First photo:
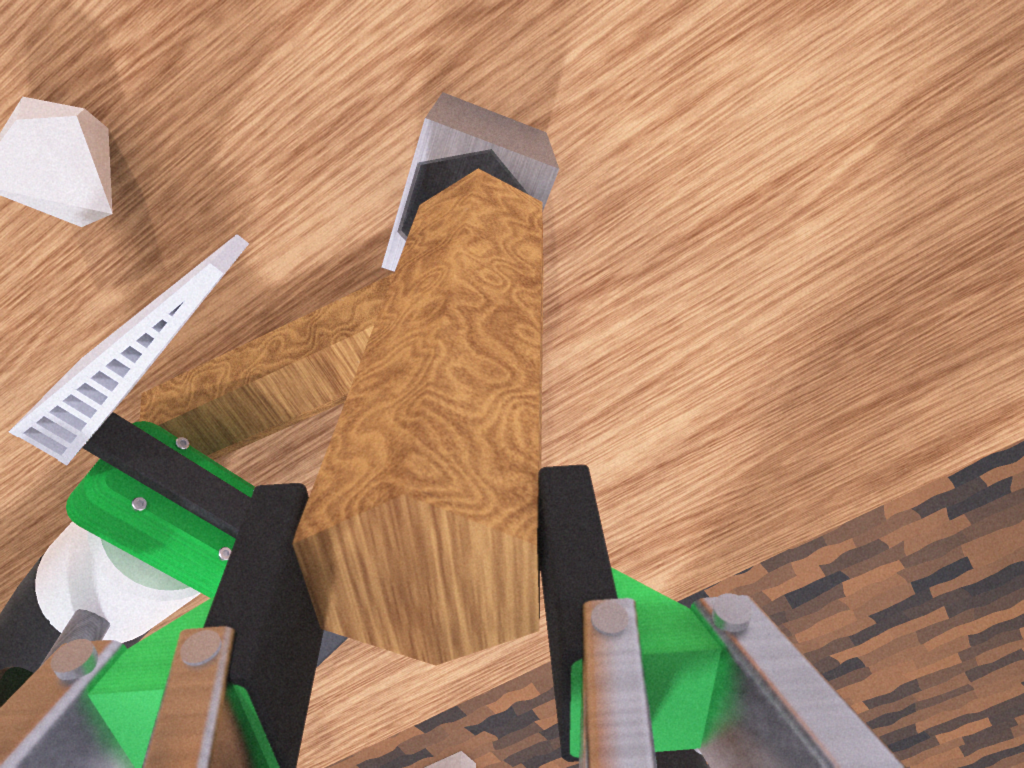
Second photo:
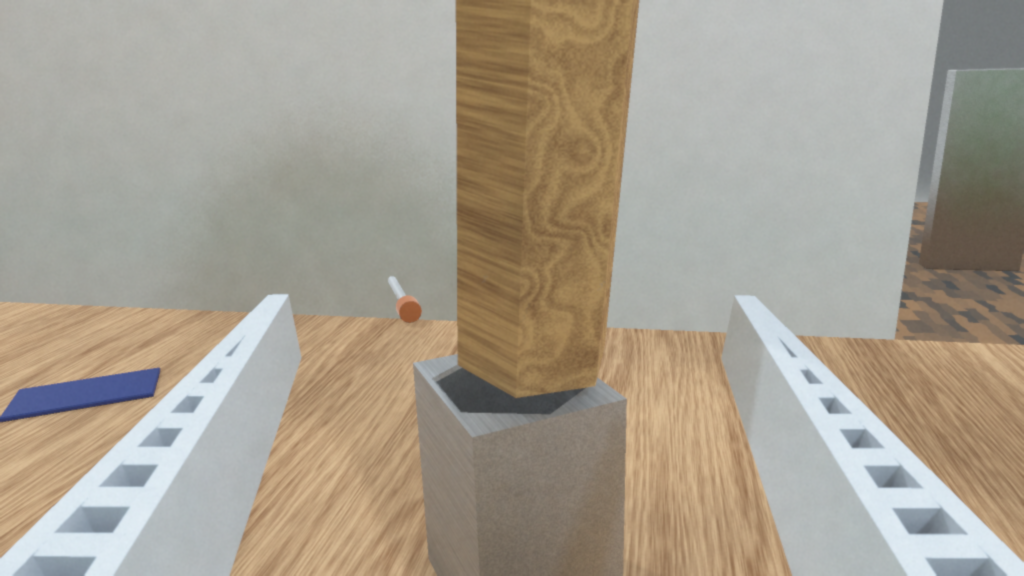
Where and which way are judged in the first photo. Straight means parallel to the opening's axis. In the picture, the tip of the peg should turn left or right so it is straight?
left

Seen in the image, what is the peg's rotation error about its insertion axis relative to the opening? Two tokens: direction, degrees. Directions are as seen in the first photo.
anticlockwise 22

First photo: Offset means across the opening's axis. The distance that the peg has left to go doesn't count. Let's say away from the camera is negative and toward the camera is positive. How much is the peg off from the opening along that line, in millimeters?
-3 mm

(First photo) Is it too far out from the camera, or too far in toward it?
Too far out from the camera, 3 mm.

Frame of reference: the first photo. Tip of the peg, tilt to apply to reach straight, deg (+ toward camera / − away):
-8°

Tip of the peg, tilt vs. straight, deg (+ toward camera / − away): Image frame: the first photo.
8°

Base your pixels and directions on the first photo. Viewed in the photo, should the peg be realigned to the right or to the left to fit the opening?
Left

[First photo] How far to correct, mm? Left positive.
5 mm
